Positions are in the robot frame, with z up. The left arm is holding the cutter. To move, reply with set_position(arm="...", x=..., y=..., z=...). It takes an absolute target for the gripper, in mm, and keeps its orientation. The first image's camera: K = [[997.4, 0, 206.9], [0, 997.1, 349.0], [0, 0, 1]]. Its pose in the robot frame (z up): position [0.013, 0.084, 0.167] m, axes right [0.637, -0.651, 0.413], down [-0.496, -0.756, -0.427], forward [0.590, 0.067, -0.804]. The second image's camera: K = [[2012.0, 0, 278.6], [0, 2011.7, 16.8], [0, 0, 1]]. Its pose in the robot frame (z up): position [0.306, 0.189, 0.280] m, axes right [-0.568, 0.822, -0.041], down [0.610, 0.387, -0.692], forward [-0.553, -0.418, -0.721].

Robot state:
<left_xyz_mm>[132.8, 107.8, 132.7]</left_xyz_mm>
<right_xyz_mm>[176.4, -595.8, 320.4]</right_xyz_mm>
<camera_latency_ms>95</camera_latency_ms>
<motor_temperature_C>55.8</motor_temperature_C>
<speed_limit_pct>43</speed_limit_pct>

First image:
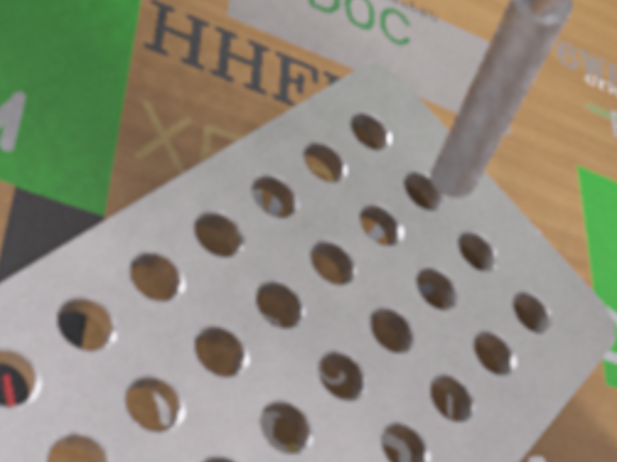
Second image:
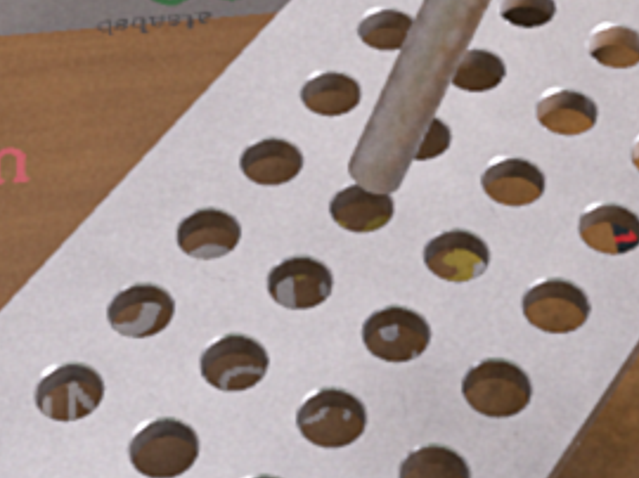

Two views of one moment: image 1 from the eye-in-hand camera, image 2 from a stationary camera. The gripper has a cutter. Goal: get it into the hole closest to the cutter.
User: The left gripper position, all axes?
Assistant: [132.8, 107.8, 132.7]
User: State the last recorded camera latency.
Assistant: 95 ms
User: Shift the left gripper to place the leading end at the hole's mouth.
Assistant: set_position(arm="left", x=133.0, y=112.0, z=98.1)
